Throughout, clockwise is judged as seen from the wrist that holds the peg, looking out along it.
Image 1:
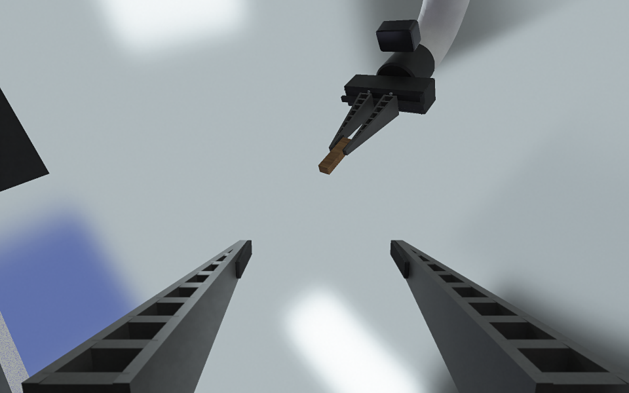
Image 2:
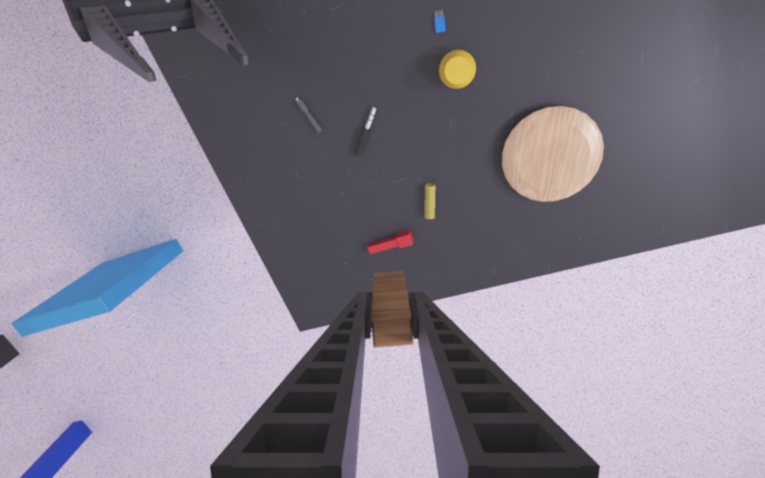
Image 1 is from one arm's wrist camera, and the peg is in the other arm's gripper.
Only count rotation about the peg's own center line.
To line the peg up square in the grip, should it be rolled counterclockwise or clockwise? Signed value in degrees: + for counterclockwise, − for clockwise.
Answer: -5

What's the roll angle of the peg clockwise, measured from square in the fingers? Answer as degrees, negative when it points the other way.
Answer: -5

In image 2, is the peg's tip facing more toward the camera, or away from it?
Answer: Away
